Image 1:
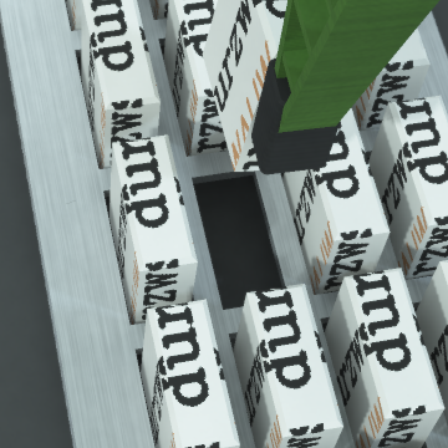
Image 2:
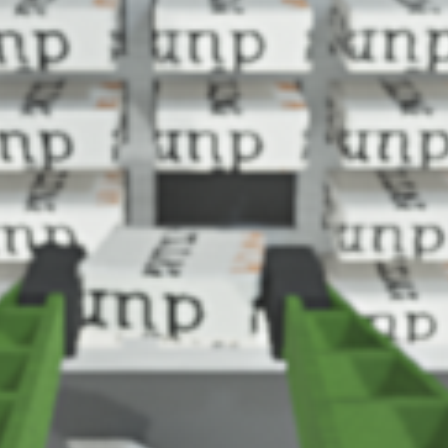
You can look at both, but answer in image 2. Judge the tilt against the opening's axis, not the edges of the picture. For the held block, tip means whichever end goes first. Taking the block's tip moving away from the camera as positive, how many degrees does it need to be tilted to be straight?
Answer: -8°

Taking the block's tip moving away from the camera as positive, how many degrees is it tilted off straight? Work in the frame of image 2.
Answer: 8°

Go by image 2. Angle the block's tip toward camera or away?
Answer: toward

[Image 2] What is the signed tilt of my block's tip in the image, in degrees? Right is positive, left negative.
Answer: 6°

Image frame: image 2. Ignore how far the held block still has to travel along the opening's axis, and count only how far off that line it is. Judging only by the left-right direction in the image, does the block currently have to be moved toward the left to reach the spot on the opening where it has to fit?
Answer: No

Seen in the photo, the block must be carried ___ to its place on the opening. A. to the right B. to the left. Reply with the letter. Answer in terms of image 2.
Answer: A
